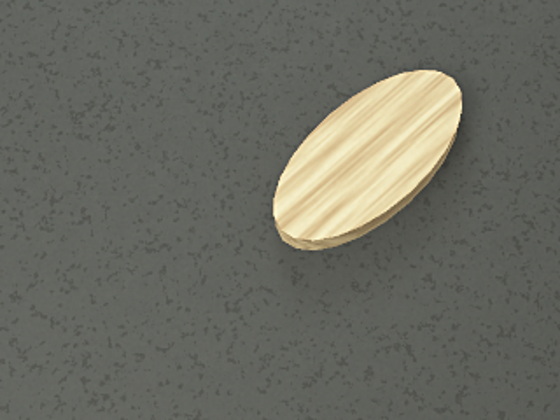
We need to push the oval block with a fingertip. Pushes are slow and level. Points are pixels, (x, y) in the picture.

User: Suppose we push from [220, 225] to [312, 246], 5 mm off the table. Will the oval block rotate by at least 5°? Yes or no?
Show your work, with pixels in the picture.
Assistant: In the picture, it goes mostly right.
The center of mass is at [369, 158].
The push's line passes below the center of mass.
Pushing right, below the center of mass, turns it counterclockwise.
Answer: Yes
